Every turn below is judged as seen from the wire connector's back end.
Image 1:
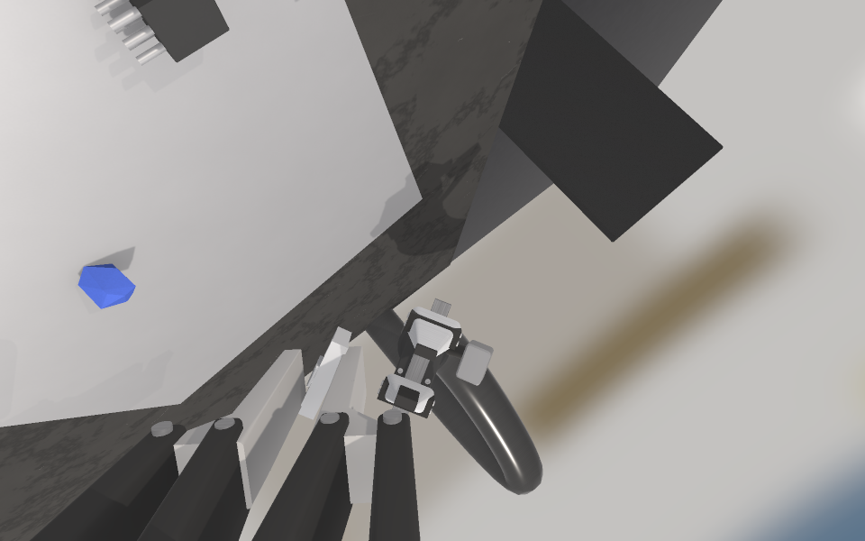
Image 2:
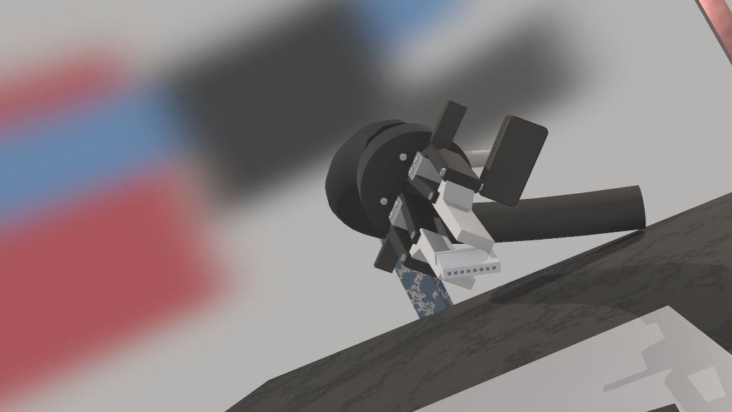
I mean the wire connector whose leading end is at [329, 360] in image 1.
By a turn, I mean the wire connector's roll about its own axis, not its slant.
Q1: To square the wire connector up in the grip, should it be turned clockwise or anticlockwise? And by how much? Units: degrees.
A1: Anticlockwise, 29°

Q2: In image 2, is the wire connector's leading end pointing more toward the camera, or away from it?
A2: Toward

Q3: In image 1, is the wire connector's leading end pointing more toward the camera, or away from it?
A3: Away

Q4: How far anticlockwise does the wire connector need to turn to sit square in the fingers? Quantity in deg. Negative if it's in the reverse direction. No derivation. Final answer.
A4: 29
